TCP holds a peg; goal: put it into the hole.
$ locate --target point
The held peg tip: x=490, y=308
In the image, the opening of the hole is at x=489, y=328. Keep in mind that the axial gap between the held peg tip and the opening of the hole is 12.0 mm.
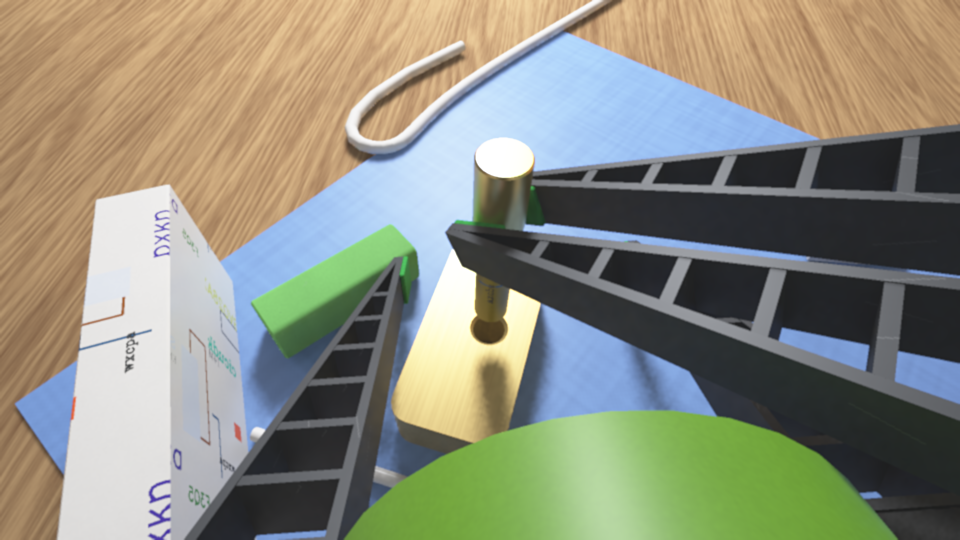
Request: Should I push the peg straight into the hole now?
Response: Yes. It's lined up and straight, so slide it straight in.
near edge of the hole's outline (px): x=487, y=342
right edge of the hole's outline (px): x=505, y=329
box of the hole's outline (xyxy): [473, 314, 505, 342]
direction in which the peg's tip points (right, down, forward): [-0.02, 0.59, 0.80]
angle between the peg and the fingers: 66°
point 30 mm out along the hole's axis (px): x=493, y=275
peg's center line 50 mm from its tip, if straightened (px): x=500, y=195
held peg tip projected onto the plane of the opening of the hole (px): x=488, y=327
